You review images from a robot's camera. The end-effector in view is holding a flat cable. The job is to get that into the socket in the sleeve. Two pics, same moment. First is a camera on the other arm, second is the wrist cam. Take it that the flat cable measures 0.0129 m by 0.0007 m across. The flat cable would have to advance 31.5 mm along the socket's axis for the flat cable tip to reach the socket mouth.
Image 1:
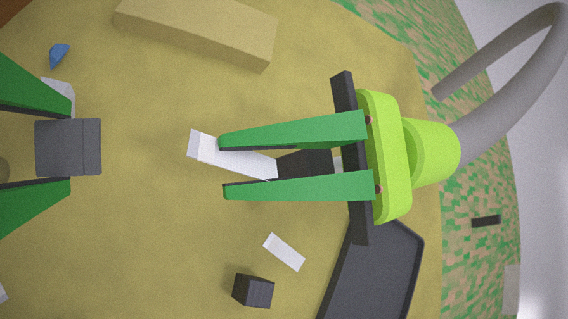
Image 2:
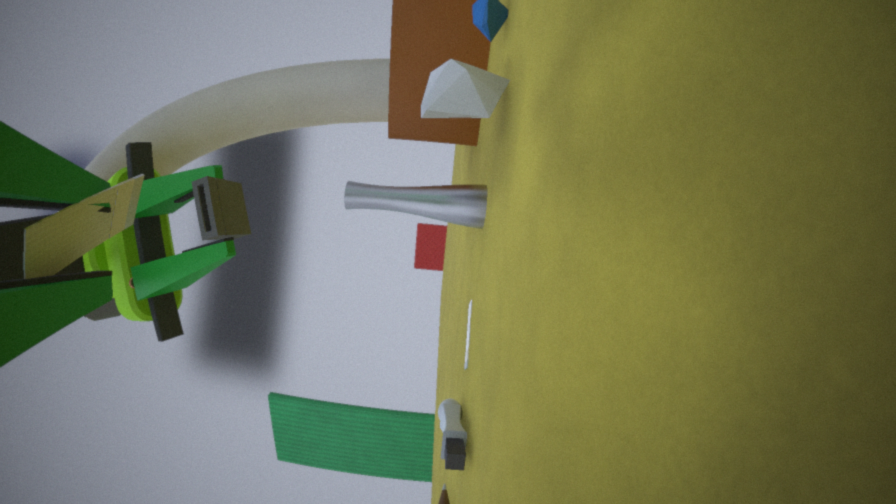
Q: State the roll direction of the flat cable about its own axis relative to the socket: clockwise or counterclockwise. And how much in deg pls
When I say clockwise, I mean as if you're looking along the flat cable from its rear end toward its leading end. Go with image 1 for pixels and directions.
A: Clockwise, 42 deg
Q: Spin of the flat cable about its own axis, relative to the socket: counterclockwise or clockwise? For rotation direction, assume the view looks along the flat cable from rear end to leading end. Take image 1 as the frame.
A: Clockwise
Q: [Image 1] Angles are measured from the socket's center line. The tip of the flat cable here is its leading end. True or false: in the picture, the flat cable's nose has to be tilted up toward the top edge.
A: False
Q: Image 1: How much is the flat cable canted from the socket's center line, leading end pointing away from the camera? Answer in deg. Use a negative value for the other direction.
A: 0
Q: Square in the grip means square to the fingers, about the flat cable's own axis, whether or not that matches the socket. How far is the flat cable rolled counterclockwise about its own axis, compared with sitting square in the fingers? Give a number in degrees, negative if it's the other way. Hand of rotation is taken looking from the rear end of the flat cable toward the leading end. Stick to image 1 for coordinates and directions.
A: -29
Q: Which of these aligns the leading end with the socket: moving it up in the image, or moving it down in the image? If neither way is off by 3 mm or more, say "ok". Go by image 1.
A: ok
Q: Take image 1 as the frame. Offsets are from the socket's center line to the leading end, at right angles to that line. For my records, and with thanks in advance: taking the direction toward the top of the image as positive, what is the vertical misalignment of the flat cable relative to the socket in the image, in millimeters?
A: +0.8 mm
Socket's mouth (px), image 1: [99, 146]
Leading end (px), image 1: [188, 141]
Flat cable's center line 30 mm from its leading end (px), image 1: [261, 166]
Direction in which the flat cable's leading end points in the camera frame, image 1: [-0.81, -0.30, -0.50]
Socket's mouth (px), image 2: [204, 208]
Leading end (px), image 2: [137, 199]
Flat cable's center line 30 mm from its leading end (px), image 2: [51, 246]
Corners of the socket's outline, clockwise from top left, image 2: [197, 186], [202, 184], [211, 230], [205, 232]
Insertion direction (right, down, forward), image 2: [-0.02, -0.06, 1.00]
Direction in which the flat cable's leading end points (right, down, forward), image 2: [-0.09, -0.37, 0.92]
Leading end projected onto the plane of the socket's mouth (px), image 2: [204, 205]
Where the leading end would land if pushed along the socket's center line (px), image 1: [99, 143]
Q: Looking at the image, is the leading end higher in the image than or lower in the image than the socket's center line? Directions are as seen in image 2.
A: Higher
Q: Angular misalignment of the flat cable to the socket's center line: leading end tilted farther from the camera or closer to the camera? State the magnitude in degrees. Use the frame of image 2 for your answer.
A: Farther, 7 deg
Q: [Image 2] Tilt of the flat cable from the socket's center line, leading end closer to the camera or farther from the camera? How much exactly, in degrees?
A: Farther, 7 deg
